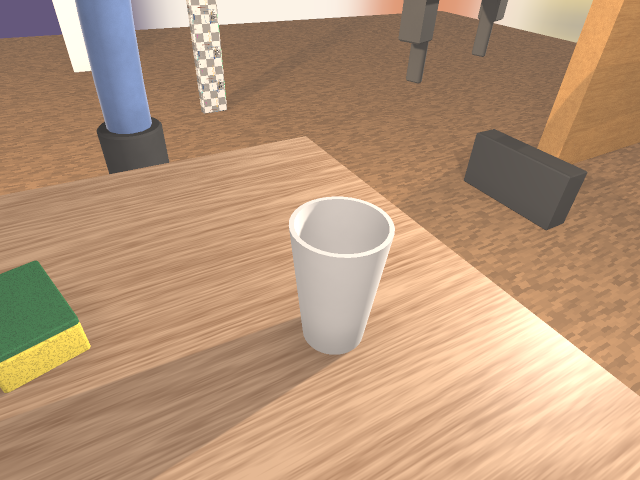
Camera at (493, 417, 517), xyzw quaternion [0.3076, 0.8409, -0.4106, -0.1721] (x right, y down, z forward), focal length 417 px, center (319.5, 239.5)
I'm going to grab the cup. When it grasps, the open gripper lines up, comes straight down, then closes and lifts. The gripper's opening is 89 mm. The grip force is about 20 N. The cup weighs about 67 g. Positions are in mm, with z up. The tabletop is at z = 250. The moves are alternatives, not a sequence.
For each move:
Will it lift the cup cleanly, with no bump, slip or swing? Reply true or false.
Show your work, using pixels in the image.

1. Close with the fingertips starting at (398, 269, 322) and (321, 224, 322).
Open fingertips: (266, 320) and (314, 238)
Their height above the table: 72 mm
Way in: a finger hits the cup at (321, 200).
Answer: false

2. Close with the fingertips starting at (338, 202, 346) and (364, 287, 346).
Open fingertips: (278, 207) and (328, 282)
Their height above the table: 96 mm
Way in: clear.
The fingers overlap it by 10 mm from their tips.
They meet a corner or a slope.
That's too steep for friction to hold.
Answer: false

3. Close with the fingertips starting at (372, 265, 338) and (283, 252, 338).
Open fingertips: (295, 278) and (375, 219)
Their height above the table: 88 mm
Way in: clear.
The fingers overlap it by 18 mm from their tips.
Width at the pads: 70 mm
Once gripped, the pads press on it about 5° from head-on.
Weight: about 67 g
Center of mass: (336, 284), 1 mm horizontally from the middle of where it's gripped
The pads can hold that.
Answer: true
